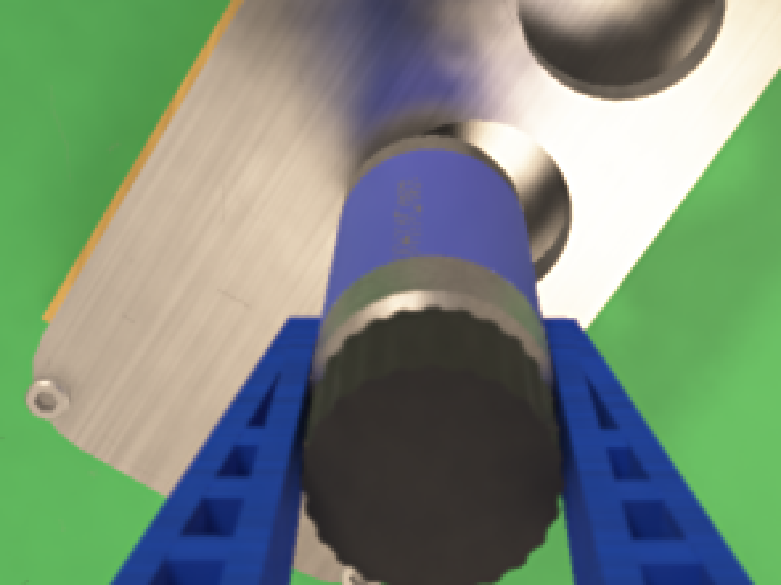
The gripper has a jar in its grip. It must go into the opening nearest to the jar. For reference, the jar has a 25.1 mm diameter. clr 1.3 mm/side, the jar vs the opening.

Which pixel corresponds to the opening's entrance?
[474, 214]
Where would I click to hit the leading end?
[432, 216]
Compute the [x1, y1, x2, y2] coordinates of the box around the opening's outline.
[376, 121, 573, 304]
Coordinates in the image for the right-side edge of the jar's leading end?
[507, 218]
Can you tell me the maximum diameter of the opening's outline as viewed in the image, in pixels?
197 px
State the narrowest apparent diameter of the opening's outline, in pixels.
183 px
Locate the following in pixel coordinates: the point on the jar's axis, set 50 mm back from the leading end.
[431, 398]
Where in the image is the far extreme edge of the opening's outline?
[471, 304]
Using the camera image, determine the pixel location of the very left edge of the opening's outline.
[376, 211]
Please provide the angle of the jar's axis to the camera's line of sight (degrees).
22 deg
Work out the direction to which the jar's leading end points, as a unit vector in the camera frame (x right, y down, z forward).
[0.02, -0.28, 0.96]
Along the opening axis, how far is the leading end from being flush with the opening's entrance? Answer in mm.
2.3 mm
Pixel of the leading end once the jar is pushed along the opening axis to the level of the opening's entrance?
[432, 210]
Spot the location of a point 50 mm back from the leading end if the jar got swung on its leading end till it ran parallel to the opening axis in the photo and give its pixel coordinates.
[418, 397]
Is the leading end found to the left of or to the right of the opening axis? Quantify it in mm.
Left, 5.9 mm
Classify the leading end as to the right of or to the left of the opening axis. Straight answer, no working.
Left
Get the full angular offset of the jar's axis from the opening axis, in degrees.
2 deg
